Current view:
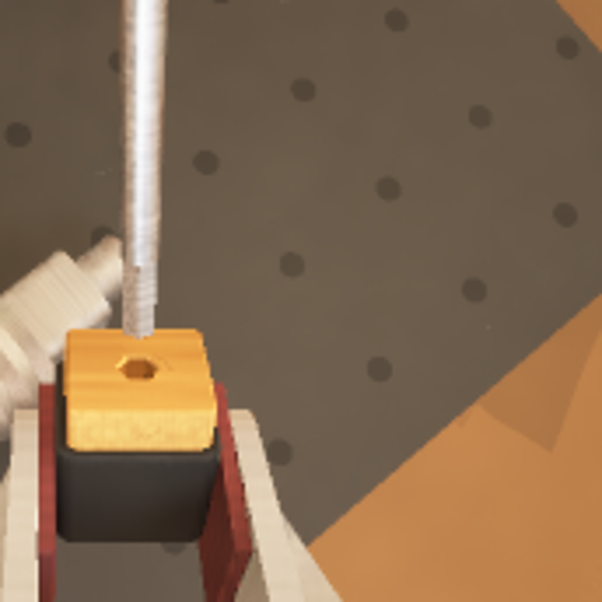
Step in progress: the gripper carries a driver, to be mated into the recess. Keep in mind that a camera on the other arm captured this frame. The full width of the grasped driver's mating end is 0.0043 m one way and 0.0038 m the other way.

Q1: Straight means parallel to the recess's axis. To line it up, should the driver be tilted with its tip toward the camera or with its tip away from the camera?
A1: Tilt it 4° with its tip away from the camera.
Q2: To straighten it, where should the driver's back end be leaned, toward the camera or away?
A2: It should be leaned toward the camera.
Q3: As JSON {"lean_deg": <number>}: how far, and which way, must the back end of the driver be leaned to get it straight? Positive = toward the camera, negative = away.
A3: {"lean_deg": 4}
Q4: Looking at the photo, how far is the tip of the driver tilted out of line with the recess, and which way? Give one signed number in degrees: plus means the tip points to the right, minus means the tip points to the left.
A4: 4°
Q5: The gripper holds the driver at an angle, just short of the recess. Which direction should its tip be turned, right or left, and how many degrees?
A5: Left, 4 degrees
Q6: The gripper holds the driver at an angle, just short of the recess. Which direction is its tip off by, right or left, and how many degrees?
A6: Right, 4 degrees
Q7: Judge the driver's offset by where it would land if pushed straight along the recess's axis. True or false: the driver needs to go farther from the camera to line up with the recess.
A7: True
